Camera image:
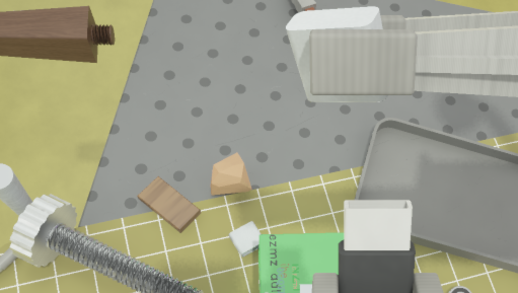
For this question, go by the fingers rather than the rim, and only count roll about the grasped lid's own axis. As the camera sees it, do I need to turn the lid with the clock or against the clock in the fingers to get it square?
against
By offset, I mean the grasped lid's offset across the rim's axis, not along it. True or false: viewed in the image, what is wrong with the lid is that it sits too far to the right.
False
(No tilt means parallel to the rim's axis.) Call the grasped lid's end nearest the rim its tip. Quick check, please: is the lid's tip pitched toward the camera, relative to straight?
No
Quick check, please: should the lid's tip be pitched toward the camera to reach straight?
Yes
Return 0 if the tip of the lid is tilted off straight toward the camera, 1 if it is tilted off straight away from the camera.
1
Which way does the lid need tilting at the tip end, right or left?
Left
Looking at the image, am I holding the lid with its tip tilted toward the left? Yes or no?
No
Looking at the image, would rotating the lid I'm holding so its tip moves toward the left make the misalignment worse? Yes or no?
No
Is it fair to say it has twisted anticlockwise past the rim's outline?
No
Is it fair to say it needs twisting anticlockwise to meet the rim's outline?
Yes
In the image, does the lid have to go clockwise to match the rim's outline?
No.
